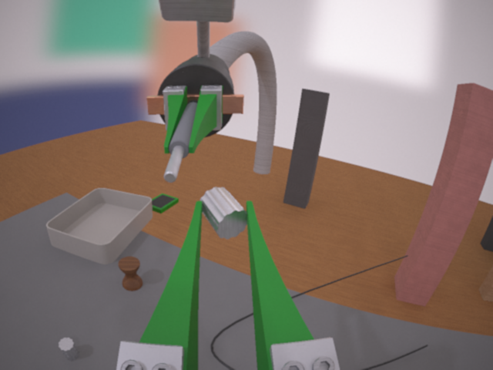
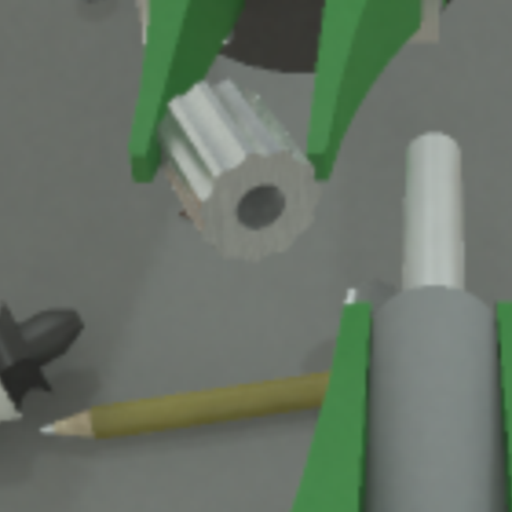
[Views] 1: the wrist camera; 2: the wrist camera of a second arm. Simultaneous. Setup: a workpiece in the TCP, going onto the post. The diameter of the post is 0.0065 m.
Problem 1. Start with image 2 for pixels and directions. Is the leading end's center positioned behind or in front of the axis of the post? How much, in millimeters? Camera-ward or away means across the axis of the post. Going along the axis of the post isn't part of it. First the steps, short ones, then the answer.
Image 2: leading end at (261,207), post at (433,152)
Image 1: leading end at (214,201), post at (169,177)
Let g be the gap along the axis, d the offset away from image 2's camera, and s the offset to the right in image 2
s ≈ -20.7 mm
In image 2 it looks -6.9 mm out along the axis: 0.58 g - 0.81 d - 0.1 s = -6.9
In image 1 it looks 4.4 mm out along the axis: 0.56 g + 0.73 d + 0.38 s = 4.4
Solving: g = 3.9 mm, d = 13.8 mm
=> behind, 13.8 mm
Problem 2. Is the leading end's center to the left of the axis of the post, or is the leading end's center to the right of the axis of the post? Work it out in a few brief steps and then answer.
Leading end at (261,207), post at (433,152)
Gap along the axis ≈ 4.0 mm
Pushed straight on, it lands at (257,226)
Its miss has a component of 168.5 px to the left
Scale that way ≈ 8.14 px/mm
Offset = 168.5 / 8.14 = 20.7 mm
=> left
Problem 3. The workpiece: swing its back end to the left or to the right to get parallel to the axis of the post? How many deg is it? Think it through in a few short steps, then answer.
Leading end at (261,207)
10 mm back along its center line: (234,168)
If it were straight, that would be at (268,161)
The difference has a component of 33.4 px to the left
At about 7.38 px/mm, that's 33.4 / 7.38 = 4.5 mm
Its back end leans asin(4.5 / 10) = 27° that way, so its leading end points to the right
=> right, 27°
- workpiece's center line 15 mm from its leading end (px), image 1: (228,218)
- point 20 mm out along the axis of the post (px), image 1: (162,202)
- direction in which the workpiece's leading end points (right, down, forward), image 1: [-0.52, -0.51, 0.69]
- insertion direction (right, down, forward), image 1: [-0.07, -0.56, 0.83]
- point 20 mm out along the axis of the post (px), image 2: (433,66)
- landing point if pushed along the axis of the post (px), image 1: (214,196)
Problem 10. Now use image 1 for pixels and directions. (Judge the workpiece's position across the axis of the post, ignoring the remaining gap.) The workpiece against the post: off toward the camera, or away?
away
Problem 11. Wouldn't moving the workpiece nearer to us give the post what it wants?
Yes
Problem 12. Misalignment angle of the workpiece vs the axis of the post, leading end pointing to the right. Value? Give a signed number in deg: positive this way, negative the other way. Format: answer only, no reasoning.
-27
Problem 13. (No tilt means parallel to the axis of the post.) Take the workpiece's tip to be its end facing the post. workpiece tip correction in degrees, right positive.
27
